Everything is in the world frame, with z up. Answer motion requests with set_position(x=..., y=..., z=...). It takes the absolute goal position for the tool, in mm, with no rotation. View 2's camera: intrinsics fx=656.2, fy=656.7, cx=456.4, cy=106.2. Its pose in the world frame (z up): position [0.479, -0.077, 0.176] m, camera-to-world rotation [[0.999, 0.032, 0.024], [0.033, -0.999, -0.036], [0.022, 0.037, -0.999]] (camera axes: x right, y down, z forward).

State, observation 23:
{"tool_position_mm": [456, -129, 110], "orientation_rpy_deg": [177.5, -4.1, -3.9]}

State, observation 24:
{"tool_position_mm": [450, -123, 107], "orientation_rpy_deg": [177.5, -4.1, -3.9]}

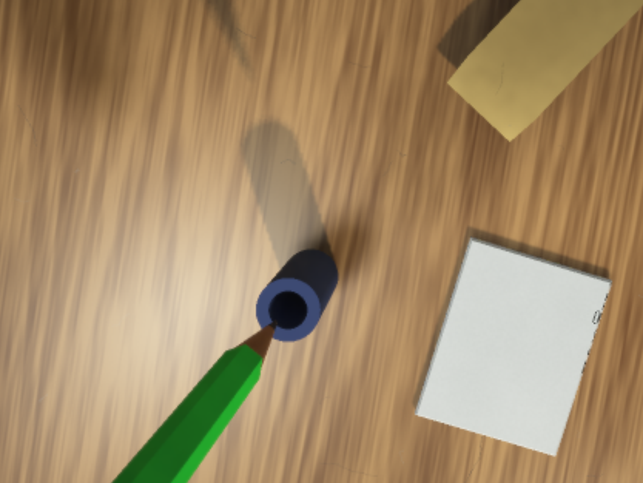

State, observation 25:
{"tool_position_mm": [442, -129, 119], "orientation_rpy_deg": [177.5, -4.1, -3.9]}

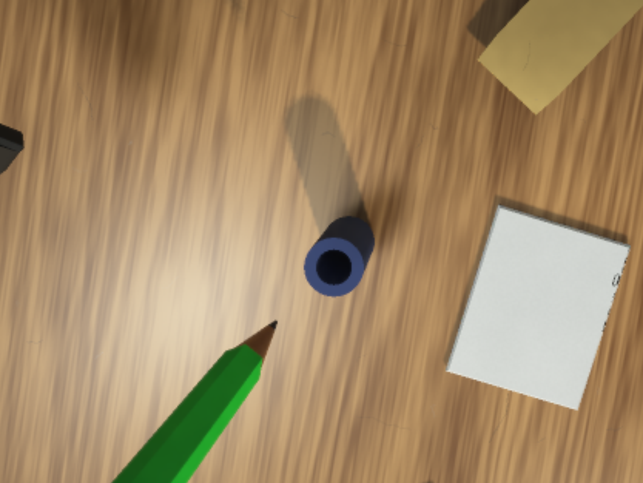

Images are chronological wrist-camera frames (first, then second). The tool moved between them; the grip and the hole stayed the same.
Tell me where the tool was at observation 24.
[450, -123, 107]
